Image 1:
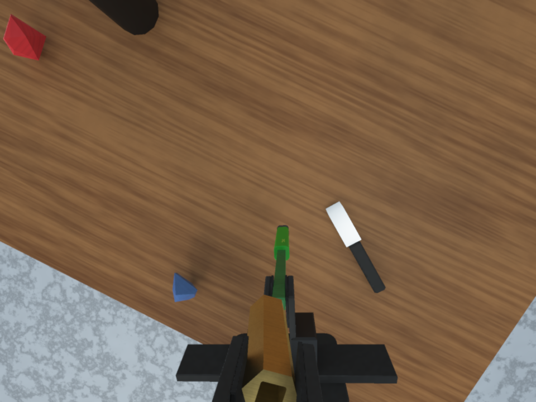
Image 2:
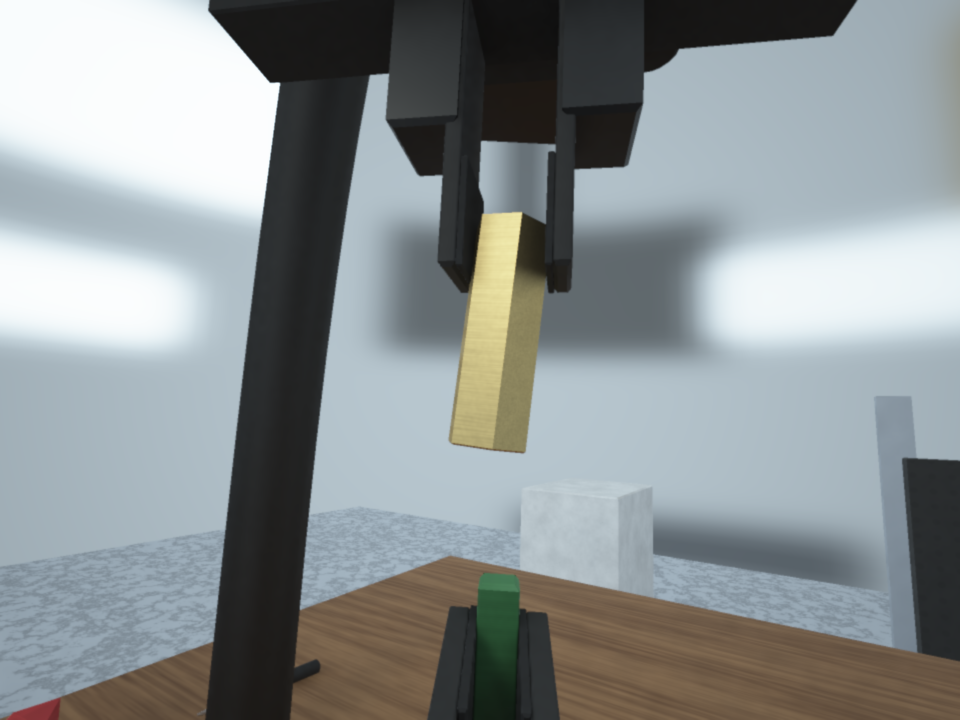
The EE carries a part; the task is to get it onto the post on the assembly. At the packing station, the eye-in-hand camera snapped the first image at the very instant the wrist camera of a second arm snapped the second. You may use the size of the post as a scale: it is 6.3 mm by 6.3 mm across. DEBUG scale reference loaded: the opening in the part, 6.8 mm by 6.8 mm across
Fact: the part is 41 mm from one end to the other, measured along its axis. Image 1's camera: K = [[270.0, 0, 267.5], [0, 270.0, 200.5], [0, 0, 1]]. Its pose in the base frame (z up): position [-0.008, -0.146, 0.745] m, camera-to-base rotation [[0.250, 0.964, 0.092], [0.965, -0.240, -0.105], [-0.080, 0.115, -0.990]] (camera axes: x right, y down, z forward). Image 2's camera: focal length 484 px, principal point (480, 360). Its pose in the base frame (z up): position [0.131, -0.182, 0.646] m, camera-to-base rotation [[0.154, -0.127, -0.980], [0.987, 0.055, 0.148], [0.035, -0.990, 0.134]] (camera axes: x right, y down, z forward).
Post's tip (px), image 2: (499, 578)
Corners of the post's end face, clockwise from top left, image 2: (483, 572), (515, 574), (516, 584), (481, 582)
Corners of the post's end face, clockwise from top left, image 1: (272, 299), (283, 299), (284, 309), (273, 310)
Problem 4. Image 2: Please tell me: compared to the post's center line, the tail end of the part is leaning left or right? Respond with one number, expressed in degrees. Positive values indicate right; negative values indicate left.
5
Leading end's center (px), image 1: (268, 311)
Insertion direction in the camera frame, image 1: [0.07, -0.11, 0.99]
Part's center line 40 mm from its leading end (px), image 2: (512, 234)
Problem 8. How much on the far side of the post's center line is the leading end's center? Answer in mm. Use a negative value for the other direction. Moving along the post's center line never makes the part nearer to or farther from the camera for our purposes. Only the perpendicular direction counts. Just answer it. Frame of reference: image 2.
8
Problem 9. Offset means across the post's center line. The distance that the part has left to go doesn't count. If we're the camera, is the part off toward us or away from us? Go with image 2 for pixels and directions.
away from us
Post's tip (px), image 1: (278, 304)
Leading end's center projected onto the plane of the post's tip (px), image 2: (480, 563)
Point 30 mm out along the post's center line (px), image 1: (276, 345)
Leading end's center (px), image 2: (485, 447)
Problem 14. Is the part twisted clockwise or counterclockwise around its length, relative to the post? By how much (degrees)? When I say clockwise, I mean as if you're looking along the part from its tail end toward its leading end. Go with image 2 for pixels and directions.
Clockwise, 19 degrees
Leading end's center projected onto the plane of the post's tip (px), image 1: (270, 289)
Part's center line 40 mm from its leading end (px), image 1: (270, 392)
